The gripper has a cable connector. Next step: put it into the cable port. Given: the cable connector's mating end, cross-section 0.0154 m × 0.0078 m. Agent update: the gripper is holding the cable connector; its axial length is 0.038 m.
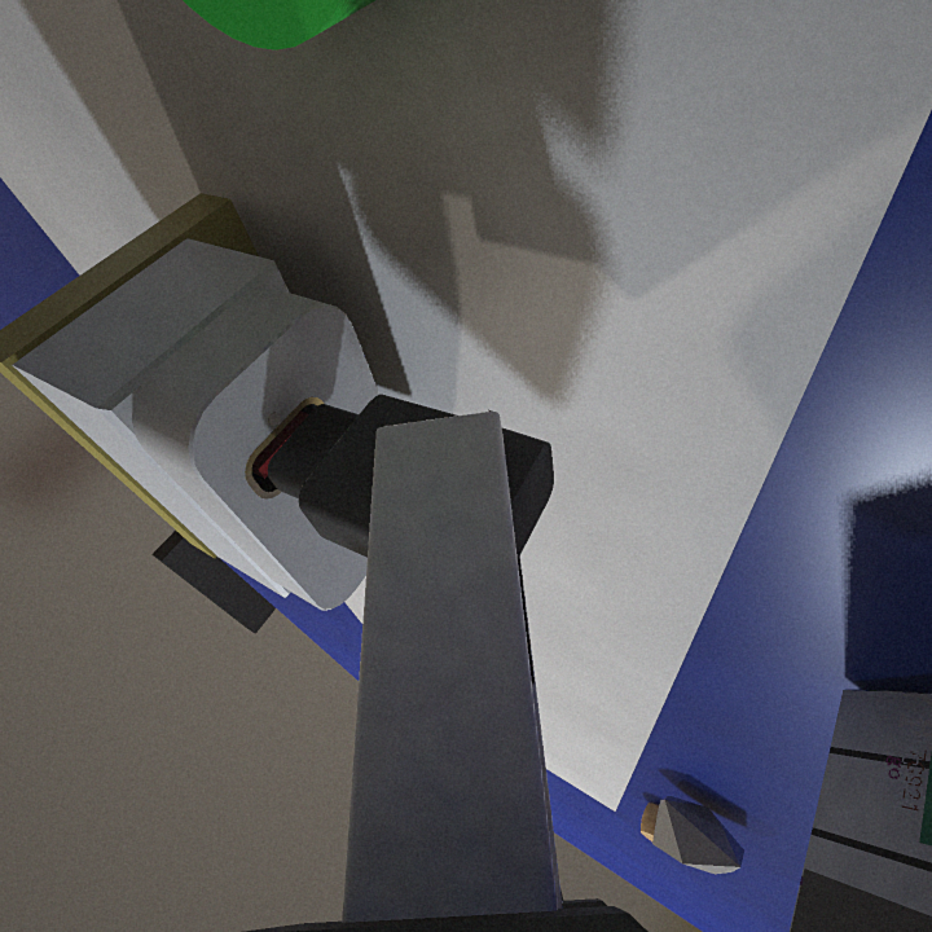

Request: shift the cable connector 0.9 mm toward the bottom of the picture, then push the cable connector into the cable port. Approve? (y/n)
No. Tilt the cable connector's back end 3 degrees toward the bottom of the picture, pivoting on its leading end. Then make that move, and guide it straight in.
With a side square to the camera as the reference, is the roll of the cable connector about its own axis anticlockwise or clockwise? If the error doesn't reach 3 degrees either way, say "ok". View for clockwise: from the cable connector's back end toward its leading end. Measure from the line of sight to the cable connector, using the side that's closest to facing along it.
clockwise
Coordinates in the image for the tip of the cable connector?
(303, 447)
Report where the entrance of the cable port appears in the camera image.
(291, 447)
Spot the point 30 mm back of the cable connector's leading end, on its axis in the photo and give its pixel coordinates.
(466, 505)
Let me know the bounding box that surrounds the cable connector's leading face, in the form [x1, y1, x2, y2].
[266, 403, 336, 490]
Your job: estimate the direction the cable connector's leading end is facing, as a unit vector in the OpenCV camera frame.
[-0.86, -0.28, 0.42]
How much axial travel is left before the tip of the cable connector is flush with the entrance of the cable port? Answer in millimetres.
1.9 mm
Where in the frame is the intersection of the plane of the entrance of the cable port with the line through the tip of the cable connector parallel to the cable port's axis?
(294, 443)
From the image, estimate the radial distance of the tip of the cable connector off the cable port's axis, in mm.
0.9 mm
